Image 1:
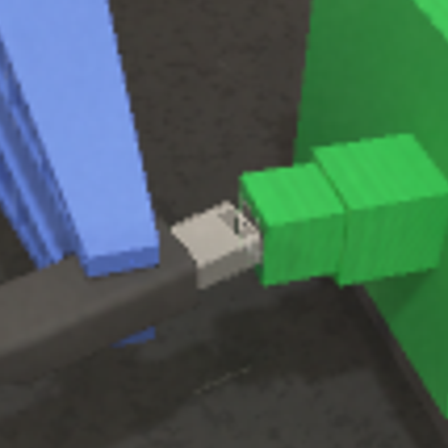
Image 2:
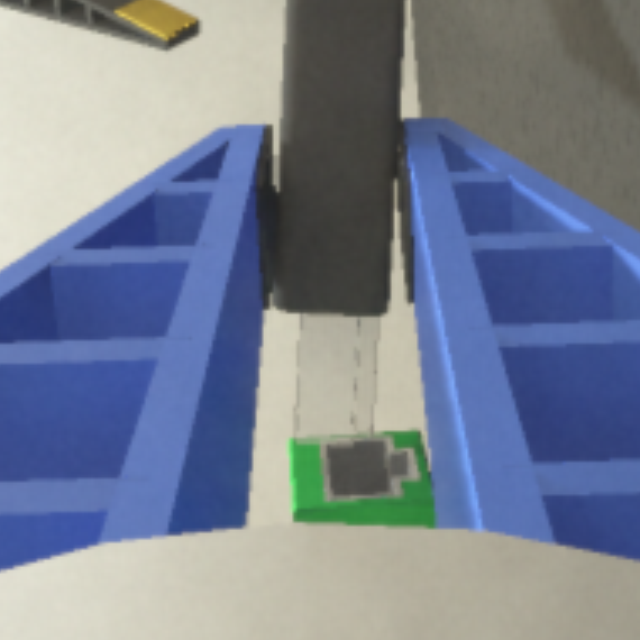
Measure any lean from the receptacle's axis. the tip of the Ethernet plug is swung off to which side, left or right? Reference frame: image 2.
left

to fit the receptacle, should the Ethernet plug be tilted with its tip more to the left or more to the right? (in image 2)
right

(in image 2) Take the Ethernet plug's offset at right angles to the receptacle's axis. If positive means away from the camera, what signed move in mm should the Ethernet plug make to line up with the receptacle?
-4 mm

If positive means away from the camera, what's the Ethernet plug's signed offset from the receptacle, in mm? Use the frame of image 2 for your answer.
+4 mm

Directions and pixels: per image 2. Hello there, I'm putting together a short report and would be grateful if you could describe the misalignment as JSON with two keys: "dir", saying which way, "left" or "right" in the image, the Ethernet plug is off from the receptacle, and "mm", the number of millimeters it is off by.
{"dir": "left", "mm": 4}

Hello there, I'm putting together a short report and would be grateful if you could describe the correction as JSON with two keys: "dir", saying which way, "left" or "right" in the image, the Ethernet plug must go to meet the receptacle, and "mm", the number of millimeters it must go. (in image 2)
{"dir": "right", "mm": 4}

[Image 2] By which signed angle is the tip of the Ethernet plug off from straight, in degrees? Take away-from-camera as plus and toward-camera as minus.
-13°

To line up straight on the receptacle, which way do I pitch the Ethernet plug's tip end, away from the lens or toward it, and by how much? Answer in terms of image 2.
Away from the lens, 13°

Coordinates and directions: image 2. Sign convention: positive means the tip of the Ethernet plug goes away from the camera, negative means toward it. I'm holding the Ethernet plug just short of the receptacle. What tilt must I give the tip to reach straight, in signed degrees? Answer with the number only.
13
